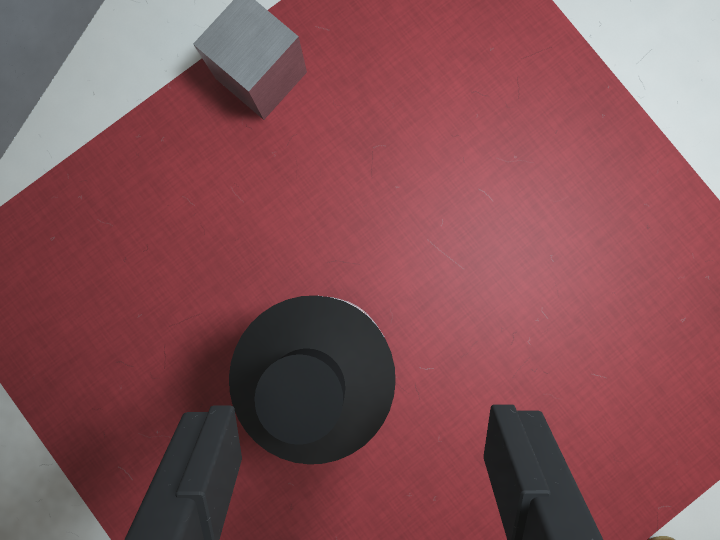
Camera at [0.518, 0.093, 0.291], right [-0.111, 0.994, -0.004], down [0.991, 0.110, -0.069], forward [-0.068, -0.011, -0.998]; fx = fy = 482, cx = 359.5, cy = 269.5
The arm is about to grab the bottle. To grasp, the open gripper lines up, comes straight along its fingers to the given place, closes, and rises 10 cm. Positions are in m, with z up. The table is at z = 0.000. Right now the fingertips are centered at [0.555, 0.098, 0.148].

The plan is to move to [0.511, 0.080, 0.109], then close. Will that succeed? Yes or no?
No
